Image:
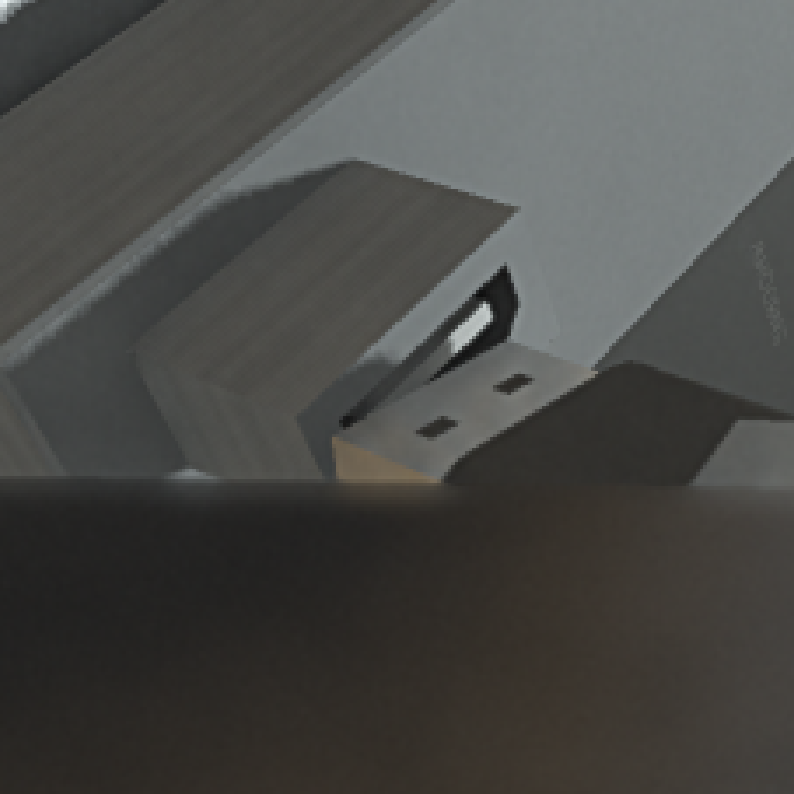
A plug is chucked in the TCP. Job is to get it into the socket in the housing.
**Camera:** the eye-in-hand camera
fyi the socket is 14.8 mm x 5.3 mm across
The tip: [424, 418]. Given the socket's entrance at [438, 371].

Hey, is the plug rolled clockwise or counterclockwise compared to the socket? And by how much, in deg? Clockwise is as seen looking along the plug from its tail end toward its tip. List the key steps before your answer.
Across its tip, its midline runs from [420, 384] to [427, 452]
Matched to the socket, that would run from [412, 390] to [435, 446]
So it's rolled about 17° clockwise
Answer: 17 deg clockwise

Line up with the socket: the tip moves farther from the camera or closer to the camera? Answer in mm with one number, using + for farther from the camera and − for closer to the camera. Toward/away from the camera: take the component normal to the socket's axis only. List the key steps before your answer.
Tip at [424, 418], socket at [438, 371]
Gap along the axis ≈ 1.5 mm
Pushed straight in, it lands at [404, 411]
Its miss has a component of 16.7 px closer to the camera
Scale that way ≈ 11.22 px/mm
Offset = 16.7 / 11.22 = 1.5 mm
Answer: +1.5

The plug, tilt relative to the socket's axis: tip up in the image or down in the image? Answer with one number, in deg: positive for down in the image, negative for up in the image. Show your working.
Tip at [424, 418]
10 mm back along its center line: [556, 470]
If it were straight, that would be at [556, 470]
The difference has a component of 0.0 px down in the image
At about 18.39 px/mm, that's 0.0 / 18.39 = 0.0 mm
Its tail end leans asin(0.0 / 10) = 0° that way
Answer: 0

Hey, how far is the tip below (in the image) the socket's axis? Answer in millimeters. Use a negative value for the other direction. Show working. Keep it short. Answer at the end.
Tip at [424, 418], socket at [438, 371]
Gap along the axis ≈ 1.5 mm
Pushed straight in, it lands at [404, 411]
Its miss has a component of 49.0 px down in the image
Scale that way ≈ 17.22 px/mm
Offset = 49.0 / 17.22 = 2.8 mm
Answer: +2.8
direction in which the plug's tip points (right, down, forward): [-0.82, -0.26, 0.51]
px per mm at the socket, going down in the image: 17.1
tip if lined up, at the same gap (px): [458, 378]
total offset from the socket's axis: 3.2 mm
